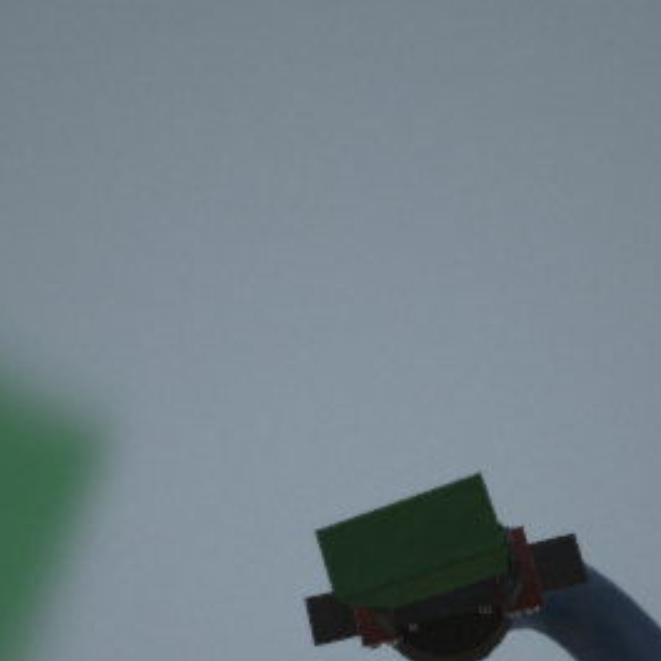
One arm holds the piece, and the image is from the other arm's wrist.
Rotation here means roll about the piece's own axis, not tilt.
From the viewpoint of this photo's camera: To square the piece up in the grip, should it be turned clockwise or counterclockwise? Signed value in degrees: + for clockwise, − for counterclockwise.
4.1
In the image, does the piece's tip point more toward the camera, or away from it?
toward
